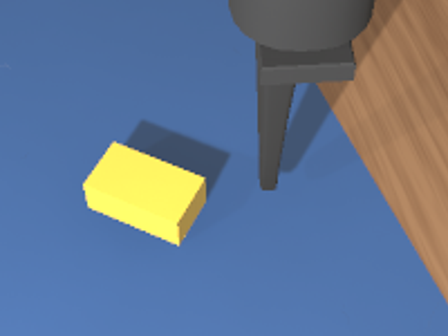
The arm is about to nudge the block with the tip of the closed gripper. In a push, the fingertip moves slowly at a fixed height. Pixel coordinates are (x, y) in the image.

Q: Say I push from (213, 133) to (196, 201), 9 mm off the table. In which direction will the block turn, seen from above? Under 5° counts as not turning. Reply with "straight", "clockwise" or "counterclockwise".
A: clockwise

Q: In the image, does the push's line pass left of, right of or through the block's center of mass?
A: Right of it

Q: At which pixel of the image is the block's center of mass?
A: (146, 192)

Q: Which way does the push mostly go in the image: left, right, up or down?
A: down
